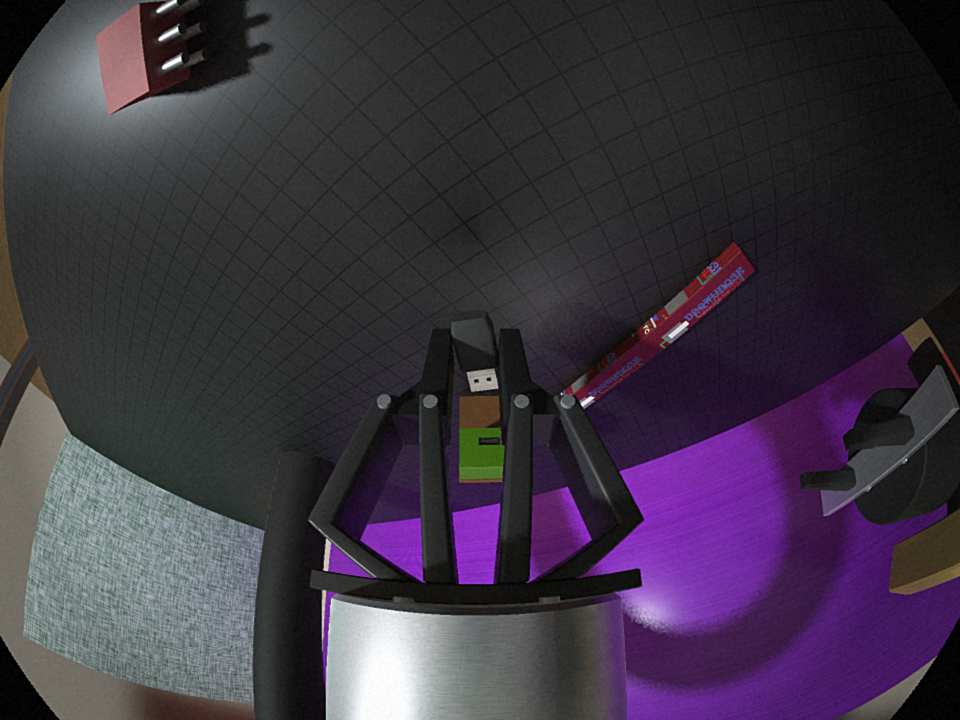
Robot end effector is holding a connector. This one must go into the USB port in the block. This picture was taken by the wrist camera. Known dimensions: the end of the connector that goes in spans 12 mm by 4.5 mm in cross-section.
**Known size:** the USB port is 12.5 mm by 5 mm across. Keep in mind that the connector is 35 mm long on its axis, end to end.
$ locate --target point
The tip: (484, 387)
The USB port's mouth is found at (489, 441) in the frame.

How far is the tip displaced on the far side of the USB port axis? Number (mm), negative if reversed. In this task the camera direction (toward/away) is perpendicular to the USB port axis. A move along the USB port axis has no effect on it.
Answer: -0.9
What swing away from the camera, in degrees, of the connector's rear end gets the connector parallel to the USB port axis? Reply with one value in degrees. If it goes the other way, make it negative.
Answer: -15
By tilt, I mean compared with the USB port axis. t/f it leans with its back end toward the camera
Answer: false
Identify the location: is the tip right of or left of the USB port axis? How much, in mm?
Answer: 3.8 mm left
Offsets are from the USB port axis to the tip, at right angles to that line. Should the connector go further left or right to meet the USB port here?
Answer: right
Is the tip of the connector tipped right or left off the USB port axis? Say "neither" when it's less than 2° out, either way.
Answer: right
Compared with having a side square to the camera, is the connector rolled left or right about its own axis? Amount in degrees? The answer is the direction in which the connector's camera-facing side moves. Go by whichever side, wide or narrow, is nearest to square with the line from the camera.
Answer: 8° left
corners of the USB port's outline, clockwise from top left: (478, 437), (500, 437), (500, 444), (478, 445)
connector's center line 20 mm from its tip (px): (476, 348)
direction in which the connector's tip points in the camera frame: [0.19, 0.80, 0.57]
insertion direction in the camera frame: [0.00, 0.63, 0.77]
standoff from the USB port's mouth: 54.0 mm
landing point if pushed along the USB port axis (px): (482, 442)
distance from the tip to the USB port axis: 4.0 mm
